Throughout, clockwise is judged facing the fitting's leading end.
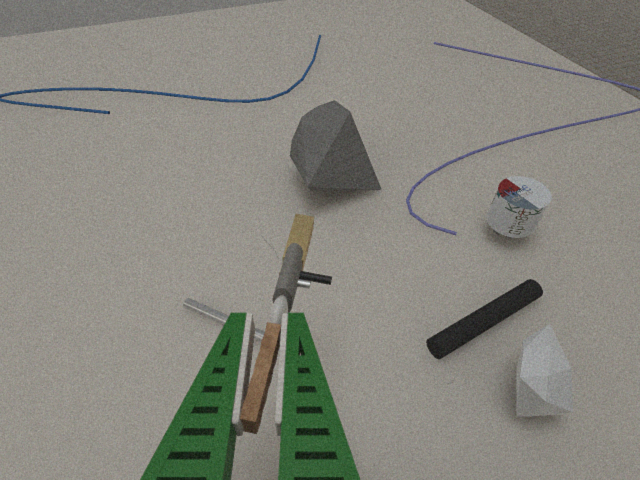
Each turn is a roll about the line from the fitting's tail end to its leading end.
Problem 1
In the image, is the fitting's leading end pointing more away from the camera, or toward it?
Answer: away
